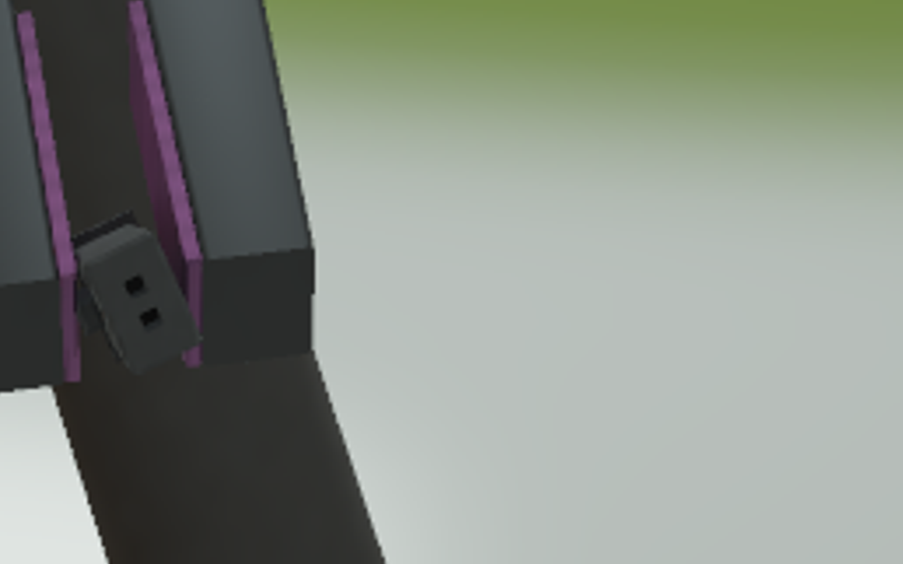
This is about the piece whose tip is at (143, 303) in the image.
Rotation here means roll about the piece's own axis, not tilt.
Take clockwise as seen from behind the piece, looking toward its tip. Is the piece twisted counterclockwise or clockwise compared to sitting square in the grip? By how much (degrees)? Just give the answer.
19° clockwise

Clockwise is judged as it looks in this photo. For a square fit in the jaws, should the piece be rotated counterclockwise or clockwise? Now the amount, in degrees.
19° clockwise

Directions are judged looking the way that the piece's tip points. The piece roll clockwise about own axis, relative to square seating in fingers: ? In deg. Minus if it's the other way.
19
